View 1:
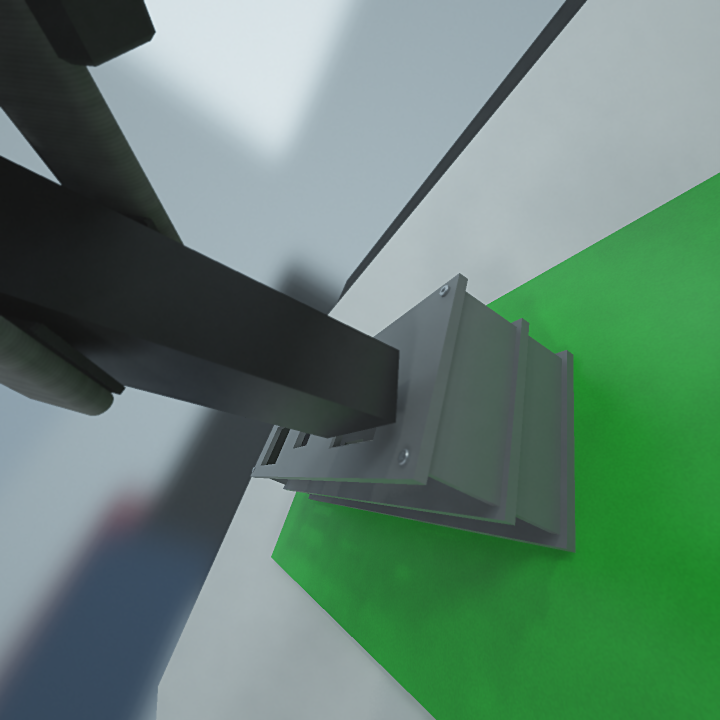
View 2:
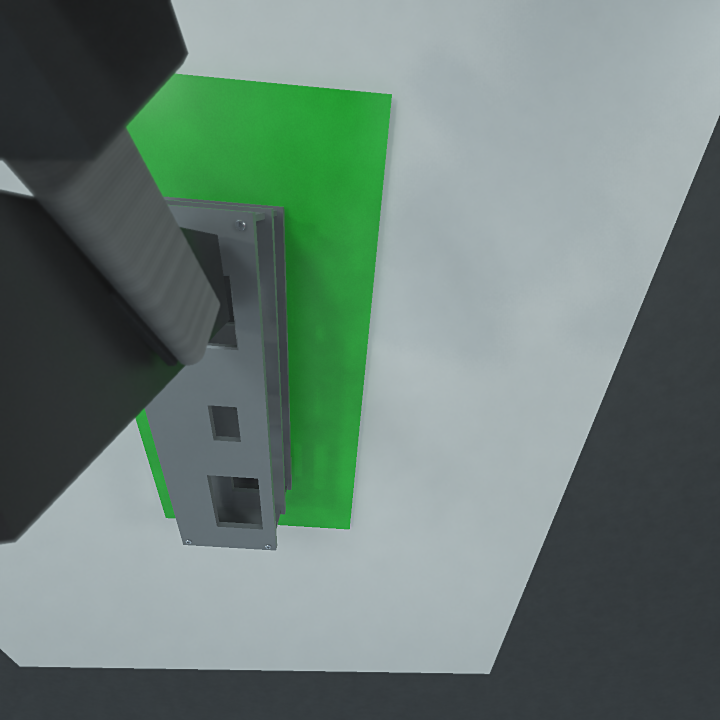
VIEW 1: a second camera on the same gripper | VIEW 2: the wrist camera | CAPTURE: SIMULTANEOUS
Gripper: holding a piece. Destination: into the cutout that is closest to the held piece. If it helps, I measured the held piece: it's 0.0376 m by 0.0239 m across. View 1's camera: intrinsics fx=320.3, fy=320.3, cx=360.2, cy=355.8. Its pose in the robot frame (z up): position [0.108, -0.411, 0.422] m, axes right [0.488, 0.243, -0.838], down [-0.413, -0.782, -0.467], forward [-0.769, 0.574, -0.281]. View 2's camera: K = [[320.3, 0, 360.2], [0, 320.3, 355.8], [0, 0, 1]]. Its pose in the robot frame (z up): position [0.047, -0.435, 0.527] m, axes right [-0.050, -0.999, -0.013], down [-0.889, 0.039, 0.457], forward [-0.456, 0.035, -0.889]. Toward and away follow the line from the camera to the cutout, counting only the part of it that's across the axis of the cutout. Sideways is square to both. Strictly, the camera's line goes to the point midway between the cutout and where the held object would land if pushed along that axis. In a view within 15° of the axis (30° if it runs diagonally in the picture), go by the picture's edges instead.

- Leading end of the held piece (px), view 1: [363, 398]
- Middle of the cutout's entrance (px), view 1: [358, 414]
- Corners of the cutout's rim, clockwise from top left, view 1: [348, 397], [390, 377], [372, 438], [330, 446]
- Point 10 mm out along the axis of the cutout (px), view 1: [336, 404]
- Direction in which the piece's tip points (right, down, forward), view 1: [0.79, 0.35, 0.50]
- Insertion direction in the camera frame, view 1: [0.84, 0.47, 0.28]
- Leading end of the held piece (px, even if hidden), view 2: [196, 279]
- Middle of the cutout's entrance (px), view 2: [208, 312]
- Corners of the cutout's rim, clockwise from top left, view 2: [177, 272], [228, 276], [236, 348], [190, 345]
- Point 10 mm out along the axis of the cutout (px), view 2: [199, 319]
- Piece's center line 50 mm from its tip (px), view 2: [149, 292]
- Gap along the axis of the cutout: 7.4 mm
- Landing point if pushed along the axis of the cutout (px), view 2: [204, 275]
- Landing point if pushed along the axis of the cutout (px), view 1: [380, 407]
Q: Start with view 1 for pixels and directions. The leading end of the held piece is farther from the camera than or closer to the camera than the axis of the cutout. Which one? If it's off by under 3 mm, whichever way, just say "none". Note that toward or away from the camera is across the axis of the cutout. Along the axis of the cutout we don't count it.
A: Closer
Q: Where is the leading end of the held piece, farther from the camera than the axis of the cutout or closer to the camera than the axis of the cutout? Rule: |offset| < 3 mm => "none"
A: Closer
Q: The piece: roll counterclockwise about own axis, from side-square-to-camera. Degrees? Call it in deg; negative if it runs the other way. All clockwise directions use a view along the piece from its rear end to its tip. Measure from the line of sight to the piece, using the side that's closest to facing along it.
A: 24
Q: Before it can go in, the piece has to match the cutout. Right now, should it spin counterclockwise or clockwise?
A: clockwise
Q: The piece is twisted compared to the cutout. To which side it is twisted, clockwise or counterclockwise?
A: Counterclockwise
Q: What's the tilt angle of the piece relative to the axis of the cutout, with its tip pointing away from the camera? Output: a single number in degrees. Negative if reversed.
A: 13
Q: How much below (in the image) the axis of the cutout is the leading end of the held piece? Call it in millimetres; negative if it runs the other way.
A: -6.2
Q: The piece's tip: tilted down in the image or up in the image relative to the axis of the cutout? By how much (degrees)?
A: Up, 7 deg
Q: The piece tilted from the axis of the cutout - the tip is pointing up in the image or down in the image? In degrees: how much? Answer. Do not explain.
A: Up, 7 deg
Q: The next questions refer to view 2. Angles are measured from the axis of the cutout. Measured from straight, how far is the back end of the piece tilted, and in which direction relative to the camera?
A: 15°, toward the camera
